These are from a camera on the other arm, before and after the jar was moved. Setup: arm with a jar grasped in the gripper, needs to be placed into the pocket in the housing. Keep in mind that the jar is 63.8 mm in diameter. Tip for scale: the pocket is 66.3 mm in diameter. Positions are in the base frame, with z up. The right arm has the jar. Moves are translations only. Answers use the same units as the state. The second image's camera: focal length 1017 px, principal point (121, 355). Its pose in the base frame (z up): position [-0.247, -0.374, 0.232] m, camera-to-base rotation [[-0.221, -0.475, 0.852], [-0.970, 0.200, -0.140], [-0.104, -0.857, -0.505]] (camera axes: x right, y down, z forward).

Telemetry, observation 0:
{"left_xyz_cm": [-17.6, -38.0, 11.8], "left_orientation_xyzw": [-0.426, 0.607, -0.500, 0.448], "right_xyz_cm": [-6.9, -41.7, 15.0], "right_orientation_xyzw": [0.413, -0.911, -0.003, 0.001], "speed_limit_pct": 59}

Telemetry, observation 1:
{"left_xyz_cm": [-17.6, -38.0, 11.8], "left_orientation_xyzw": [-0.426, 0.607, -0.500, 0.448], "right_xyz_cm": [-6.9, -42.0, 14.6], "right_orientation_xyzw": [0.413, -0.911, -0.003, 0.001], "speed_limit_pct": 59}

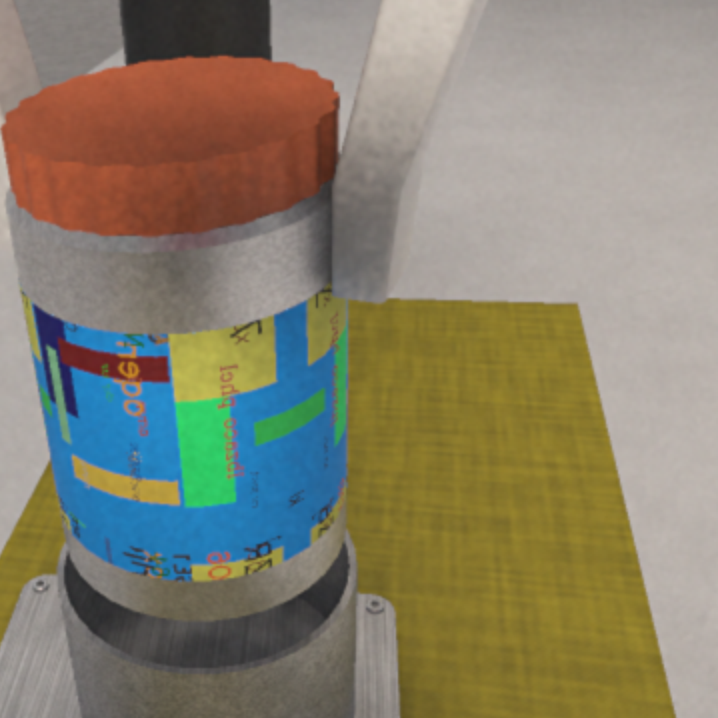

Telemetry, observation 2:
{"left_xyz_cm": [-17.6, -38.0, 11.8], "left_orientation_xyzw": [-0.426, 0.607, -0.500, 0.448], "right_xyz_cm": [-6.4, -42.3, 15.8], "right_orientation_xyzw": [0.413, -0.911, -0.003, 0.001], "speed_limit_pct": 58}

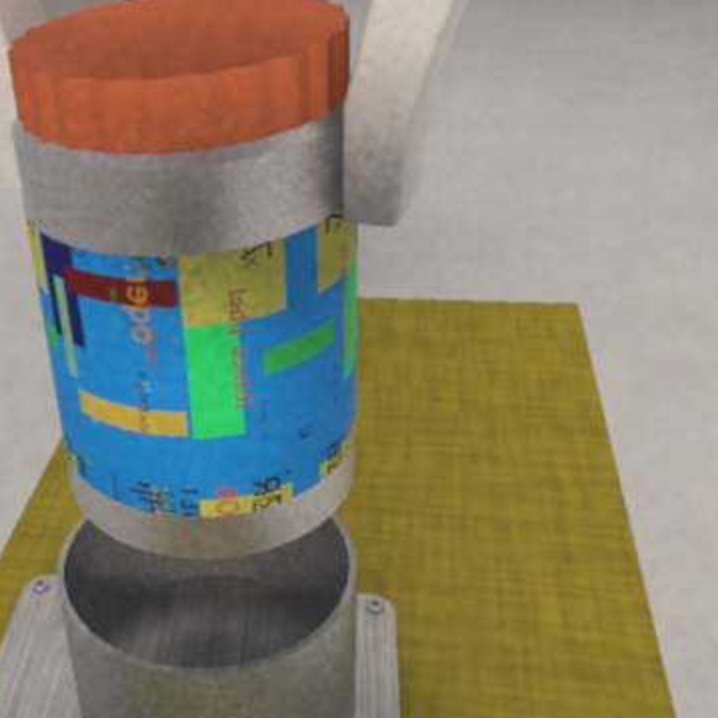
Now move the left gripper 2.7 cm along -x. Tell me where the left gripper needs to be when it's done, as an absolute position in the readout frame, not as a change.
[-20.3, -38.0, 11.8]
